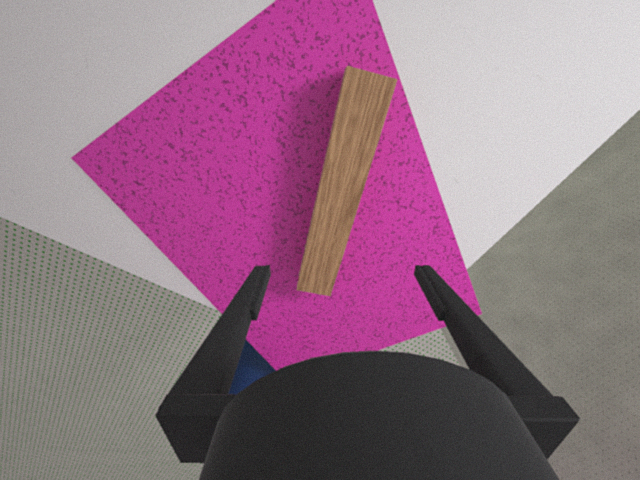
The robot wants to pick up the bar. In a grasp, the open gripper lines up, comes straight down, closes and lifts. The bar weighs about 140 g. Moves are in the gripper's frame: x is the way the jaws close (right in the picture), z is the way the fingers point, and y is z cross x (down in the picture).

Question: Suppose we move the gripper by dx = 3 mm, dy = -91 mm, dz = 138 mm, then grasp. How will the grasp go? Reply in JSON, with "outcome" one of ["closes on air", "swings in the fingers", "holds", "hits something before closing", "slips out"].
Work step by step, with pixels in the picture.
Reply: Open fingertips: [293, 86] and [384, 85]
Their height above the table: 4 mm
Way in: a finger hits the bar at [391, 79].
Answer: {"outcome": "hits something before closing"}
